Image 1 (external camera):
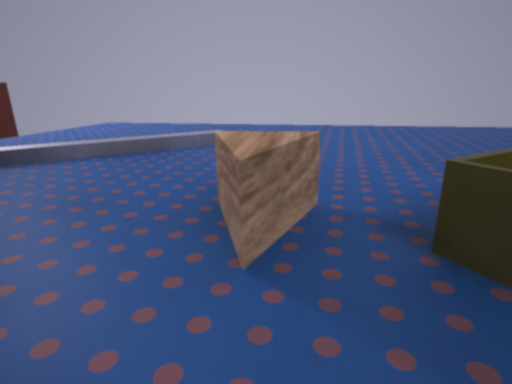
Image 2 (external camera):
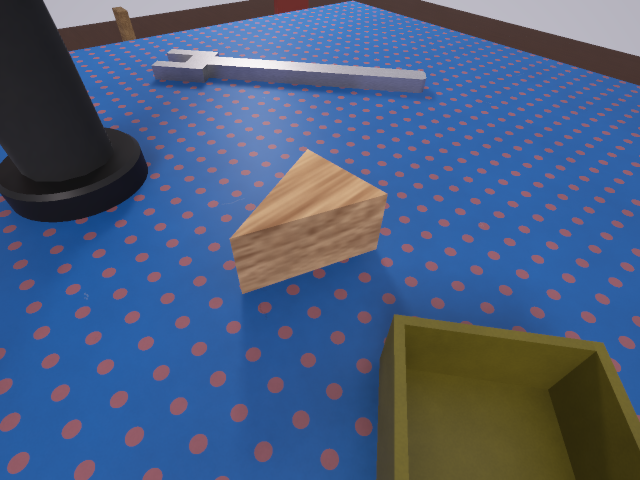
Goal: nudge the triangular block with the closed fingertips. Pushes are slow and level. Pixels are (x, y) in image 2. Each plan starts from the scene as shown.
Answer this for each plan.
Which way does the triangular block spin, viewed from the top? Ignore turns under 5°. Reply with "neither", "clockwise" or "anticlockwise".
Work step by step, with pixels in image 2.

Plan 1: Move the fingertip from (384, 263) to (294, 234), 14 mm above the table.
Center of mass: (311, 219)
Looking along the push, its line passes 9 mm left of the center of mass.
Pushing on the left turns it clockwise.
Answer: clockwise

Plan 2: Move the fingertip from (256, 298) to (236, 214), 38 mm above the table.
Center of mass: (311, 219)
Looking along the push, its line passes 41 mm left of the center of mass.
Pushing on the left turns it clockwise.
Answer: clockwise
